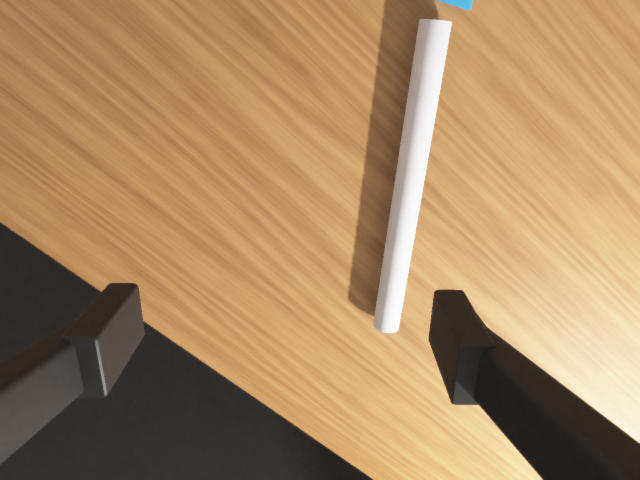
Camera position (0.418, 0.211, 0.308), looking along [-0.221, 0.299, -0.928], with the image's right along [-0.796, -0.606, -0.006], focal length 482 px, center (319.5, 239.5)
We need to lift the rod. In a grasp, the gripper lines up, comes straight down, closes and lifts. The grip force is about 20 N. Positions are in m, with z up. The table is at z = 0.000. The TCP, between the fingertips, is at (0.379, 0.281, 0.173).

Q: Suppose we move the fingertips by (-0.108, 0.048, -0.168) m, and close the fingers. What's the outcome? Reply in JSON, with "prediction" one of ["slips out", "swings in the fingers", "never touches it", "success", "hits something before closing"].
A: {"prediction": "success"}

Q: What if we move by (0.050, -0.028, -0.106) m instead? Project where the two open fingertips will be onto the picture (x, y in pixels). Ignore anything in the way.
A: (156, 105) and (347, 109)

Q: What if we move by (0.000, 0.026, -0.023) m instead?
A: (129, 326) and (373, 331)

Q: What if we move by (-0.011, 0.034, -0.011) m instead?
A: (132, 374) and (384, 379)

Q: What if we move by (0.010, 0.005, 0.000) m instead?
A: (106, 303) and (396, 308)

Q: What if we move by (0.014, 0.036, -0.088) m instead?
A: (143, 257) and (326, 261)

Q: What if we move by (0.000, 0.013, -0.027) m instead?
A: (150, 297) and (393, 302)
